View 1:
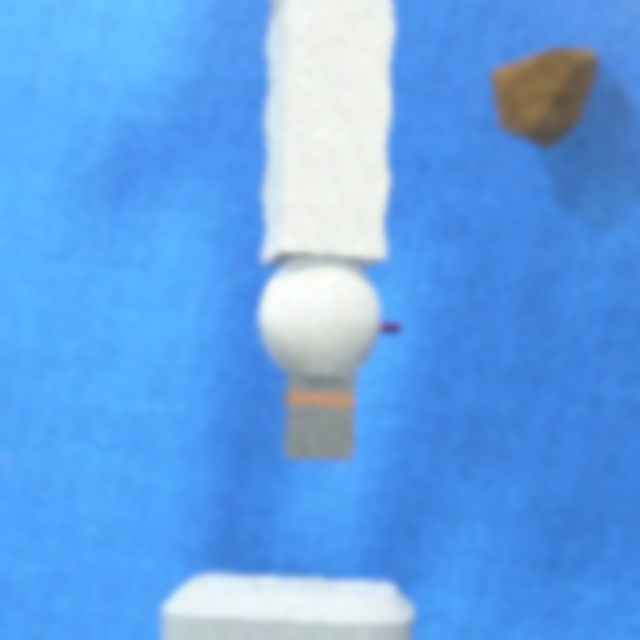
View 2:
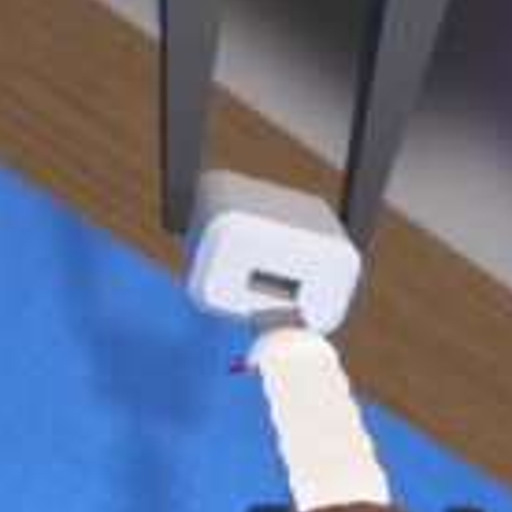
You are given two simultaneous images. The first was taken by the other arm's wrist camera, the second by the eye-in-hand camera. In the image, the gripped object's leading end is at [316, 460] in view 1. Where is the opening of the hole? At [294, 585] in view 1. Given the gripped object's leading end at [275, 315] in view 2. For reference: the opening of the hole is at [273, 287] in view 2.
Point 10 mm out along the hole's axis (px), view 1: [298, 479]
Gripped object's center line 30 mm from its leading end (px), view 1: [326, 127]
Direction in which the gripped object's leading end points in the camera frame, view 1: [-0.03, 0.99, 0.12]
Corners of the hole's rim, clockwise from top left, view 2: [252, 269], [301, 282], [293, 304], [245, 291]
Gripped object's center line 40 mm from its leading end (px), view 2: [329, 486]
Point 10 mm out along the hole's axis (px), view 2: [284, 315]
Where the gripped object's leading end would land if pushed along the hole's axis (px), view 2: [262, 282]
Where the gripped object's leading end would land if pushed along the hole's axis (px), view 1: [312, 586]

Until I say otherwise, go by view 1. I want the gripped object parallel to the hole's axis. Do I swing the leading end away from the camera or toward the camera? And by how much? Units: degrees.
Away, 3°

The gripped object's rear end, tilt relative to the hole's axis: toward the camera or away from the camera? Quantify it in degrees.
Away, 3°

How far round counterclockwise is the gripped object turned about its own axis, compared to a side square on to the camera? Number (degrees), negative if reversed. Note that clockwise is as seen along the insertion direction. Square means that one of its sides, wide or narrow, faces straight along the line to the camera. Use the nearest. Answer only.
15

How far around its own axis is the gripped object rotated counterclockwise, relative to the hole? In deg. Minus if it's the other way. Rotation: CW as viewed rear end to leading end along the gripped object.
20

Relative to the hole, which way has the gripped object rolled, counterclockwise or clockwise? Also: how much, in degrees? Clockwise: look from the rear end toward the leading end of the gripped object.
Counterclockwise, 20°

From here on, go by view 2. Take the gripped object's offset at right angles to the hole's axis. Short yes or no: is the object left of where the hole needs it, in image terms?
Yes

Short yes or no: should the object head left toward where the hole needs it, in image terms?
No
